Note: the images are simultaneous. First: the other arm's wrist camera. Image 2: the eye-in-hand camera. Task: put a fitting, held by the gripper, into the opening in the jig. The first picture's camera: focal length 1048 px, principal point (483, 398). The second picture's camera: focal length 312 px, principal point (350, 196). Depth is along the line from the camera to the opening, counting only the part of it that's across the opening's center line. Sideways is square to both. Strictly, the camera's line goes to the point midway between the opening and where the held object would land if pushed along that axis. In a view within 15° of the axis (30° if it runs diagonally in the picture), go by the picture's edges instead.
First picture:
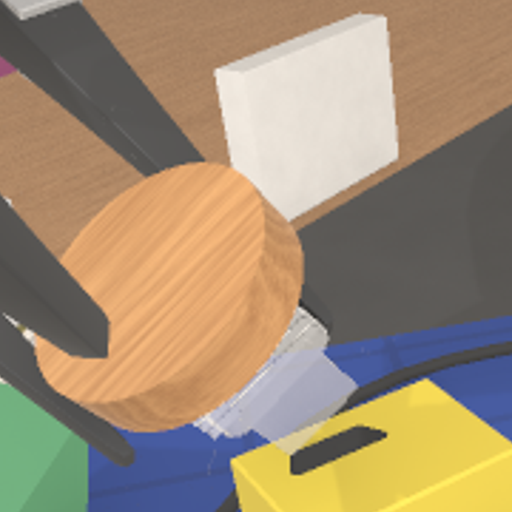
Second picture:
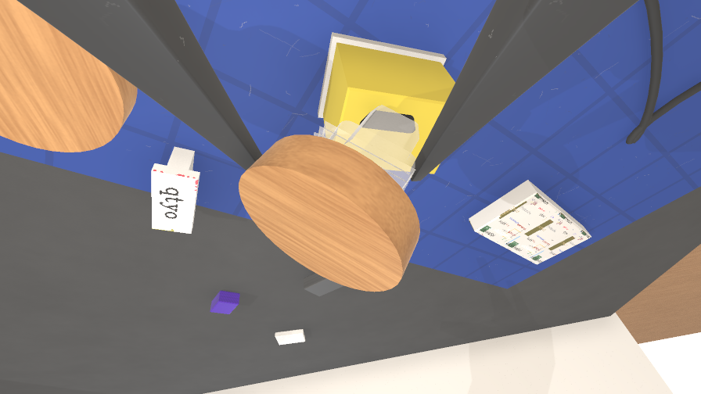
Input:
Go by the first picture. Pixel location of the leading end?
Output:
(319, 414)
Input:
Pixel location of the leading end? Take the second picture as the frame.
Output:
(397, 119)
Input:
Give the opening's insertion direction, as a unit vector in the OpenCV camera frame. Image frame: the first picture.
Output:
[0.04, 0.83, 0.55]
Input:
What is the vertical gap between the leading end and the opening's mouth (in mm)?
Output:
6 mm
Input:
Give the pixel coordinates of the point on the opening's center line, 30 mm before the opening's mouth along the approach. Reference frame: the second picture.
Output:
(407, 169)
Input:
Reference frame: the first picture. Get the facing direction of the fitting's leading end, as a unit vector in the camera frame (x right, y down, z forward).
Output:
[0.39, 0.42, 0.82]
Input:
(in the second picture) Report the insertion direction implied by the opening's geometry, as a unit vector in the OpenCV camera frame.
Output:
[-0.13, -0.73, 0.67]
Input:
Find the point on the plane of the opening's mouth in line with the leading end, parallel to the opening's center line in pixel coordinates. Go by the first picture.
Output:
(322, 437)
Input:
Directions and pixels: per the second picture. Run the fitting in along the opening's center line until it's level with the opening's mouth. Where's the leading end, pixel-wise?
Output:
(393, 110)
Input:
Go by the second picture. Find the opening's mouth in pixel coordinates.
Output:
(389, 121)
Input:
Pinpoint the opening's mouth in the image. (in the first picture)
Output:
(334, 447)
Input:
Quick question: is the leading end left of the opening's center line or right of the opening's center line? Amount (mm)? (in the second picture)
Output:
Right, 3 mm
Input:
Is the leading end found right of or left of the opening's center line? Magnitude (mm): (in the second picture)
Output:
Right, 3 mm
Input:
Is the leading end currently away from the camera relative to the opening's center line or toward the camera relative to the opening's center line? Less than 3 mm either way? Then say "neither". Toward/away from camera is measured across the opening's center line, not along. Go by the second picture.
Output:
Toward
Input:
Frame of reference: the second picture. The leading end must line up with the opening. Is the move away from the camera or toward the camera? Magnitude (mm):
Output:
Away, 4 mm
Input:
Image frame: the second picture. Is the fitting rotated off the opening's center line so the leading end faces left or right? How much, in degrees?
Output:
Right, 32 degrees
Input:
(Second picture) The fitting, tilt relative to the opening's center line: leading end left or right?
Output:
Right
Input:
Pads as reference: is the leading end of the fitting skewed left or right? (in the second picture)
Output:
Right
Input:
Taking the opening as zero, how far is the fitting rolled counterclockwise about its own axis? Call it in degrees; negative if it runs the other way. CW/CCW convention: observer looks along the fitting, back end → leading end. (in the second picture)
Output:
0
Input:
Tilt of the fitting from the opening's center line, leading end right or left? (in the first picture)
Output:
Right
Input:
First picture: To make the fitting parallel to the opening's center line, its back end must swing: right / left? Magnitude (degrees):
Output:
Right, 26 degrees
